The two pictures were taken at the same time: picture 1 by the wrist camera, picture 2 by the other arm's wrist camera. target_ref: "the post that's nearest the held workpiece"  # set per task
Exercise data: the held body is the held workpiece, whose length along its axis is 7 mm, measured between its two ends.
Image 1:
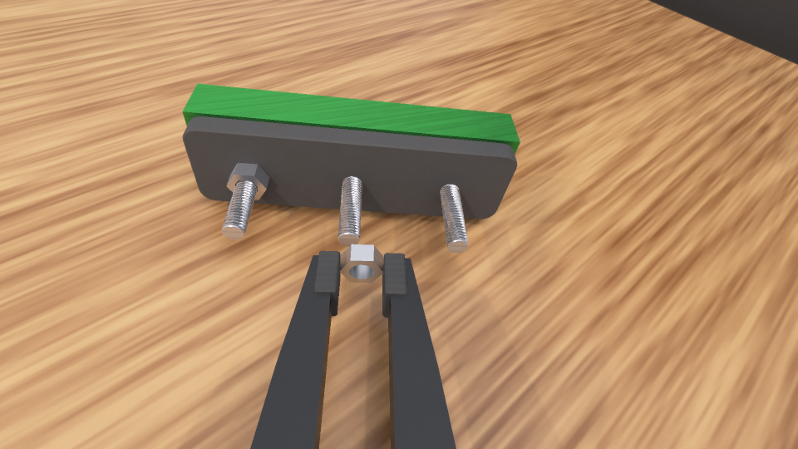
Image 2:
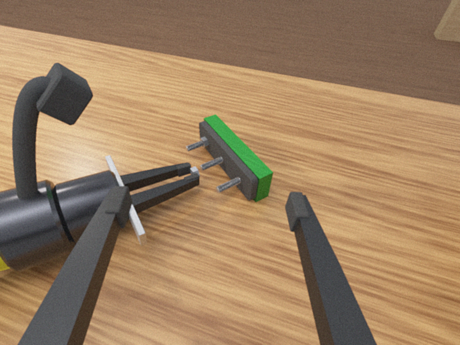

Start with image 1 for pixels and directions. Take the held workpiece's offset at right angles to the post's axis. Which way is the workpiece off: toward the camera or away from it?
Toward the camera, 1.3 mm.
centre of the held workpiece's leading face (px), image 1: (362, 255)
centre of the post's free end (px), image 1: (348, 240)
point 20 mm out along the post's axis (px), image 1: (345, 288)
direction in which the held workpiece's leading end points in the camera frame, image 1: [-0.02, -0.76, 0.65]
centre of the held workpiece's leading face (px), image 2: (197, 172)
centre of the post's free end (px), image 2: (201, 168)
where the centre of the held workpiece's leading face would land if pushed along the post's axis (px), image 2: (202, 169)
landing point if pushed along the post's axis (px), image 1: (362, 238)

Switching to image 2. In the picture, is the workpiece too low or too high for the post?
It's too low in the picture.
